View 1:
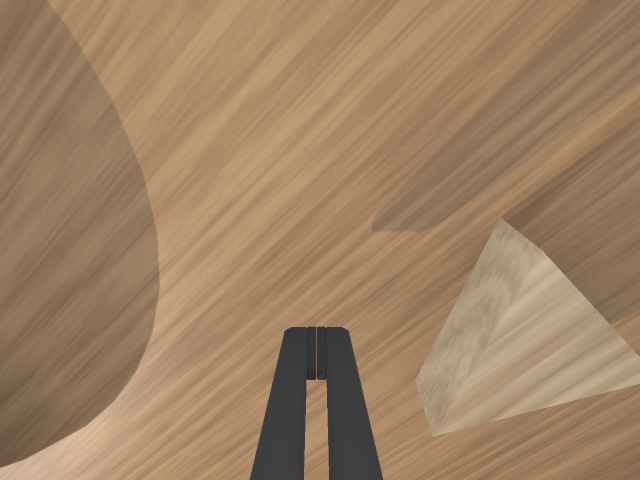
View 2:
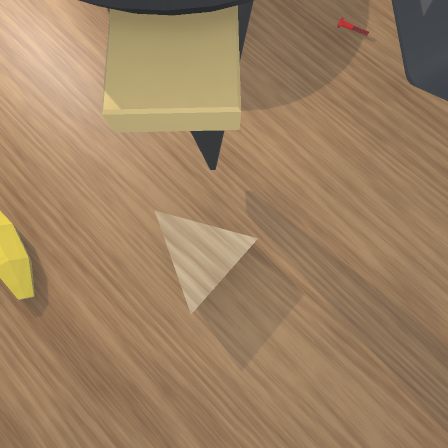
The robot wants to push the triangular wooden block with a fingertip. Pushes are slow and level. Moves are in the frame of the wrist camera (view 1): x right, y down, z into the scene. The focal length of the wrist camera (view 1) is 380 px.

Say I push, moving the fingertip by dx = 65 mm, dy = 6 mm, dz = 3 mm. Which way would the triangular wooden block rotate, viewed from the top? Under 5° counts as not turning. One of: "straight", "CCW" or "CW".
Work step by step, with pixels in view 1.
The push goes from (316, 331) to (527, 348).
In view 1, it goes mostly right.
The center of mass is at (521, 336). Projected to the push's height, it's at (533, 352).
The push's line passes through the center of mass.
Pushing right, through the center of mass, slides it with almost no turn.
Answer: straight
